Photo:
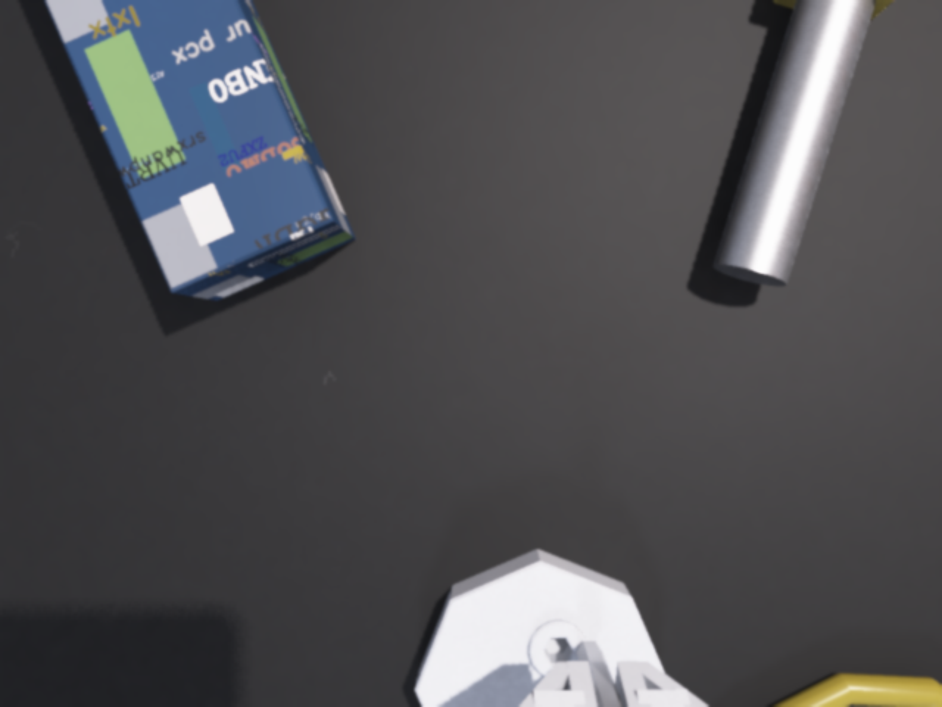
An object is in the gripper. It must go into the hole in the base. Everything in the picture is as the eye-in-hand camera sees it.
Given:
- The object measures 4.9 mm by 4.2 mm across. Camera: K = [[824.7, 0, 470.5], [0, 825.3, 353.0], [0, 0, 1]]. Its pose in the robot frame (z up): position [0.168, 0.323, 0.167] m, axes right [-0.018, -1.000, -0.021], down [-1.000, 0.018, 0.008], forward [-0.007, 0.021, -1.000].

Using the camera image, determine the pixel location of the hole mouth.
(558, 651)
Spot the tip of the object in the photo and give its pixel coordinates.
(589, 651)
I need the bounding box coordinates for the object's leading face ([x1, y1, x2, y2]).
[577, 639, 601, 662]
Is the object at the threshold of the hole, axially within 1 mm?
Yes
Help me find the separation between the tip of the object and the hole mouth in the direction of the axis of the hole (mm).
0.3
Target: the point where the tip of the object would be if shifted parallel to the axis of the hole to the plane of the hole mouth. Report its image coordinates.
(589, 650)
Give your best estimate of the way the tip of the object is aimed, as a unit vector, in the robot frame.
[-0.07, -0.02, -1.00]
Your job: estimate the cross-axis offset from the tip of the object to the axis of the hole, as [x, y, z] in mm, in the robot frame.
[-0.1, 5.8, 0.0]
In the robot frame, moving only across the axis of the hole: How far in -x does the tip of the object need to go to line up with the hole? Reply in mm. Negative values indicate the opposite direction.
0.1
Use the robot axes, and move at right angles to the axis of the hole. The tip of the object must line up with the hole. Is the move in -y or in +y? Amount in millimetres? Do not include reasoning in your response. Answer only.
5.8 mm +y
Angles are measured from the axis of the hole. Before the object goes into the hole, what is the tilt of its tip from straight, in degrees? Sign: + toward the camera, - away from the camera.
-4°
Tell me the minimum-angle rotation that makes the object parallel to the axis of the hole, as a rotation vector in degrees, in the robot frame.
[1, -4, 0]
